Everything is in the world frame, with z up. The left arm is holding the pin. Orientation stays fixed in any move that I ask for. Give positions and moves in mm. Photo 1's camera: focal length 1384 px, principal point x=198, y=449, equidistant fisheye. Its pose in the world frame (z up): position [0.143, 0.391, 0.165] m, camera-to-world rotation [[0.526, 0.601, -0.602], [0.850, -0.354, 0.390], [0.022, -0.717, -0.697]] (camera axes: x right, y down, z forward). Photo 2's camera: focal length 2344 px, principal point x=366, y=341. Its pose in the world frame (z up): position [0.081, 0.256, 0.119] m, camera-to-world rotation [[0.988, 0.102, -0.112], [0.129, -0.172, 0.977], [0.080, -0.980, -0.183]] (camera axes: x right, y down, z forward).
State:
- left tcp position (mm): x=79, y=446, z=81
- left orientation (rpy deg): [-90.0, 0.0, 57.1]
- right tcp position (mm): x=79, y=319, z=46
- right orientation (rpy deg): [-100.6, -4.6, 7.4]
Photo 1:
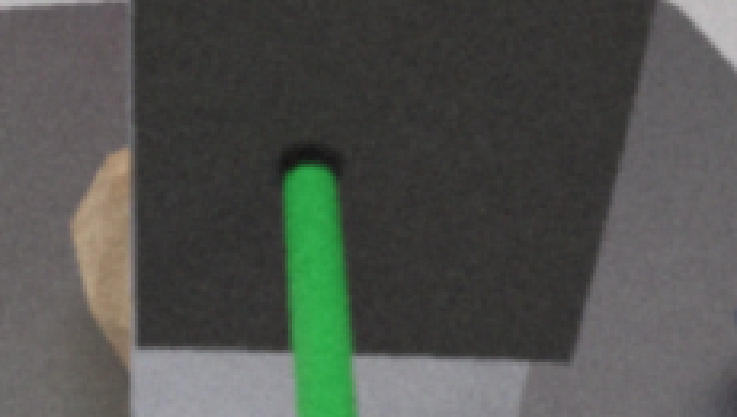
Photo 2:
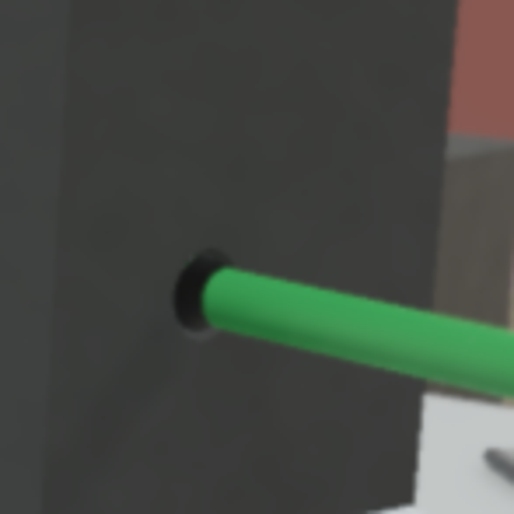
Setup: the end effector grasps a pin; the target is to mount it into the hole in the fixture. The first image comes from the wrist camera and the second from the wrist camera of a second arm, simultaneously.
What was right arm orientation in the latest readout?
[-100.6, -4.6, 7.4]
